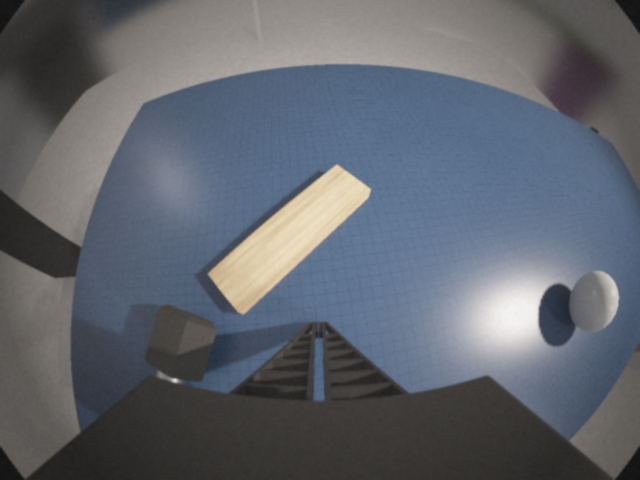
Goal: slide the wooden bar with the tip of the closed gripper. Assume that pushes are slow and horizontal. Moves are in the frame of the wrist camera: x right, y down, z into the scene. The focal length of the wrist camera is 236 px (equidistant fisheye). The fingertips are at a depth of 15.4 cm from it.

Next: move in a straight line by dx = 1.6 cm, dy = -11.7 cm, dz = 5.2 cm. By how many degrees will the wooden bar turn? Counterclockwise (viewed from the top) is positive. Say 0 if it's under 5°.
22
